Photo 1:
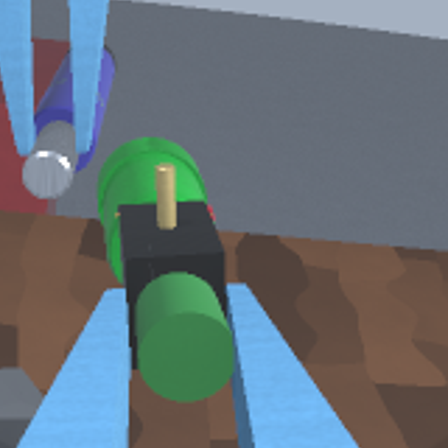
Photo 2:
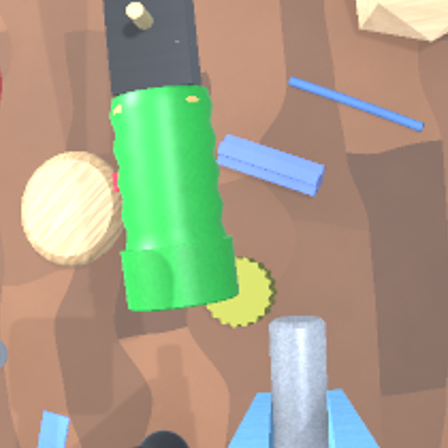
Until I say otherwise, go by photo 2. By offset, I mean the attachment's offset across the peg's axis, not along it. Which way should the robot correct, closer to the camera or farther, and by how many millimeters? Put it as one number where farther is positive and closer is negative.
-3.3 mm
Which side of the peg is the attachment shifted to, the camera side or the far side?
The far side, 3.3 mm.
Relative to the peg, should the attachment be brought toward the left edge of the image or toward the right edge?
It should be brought toward the right edge.
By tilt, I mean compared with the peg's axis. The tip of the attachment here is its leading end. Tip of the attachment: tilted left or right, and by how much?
Right by 4°
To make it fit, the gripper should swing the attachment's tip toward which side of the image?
Left
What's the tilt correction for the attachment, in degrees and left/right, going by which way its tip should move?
4° left
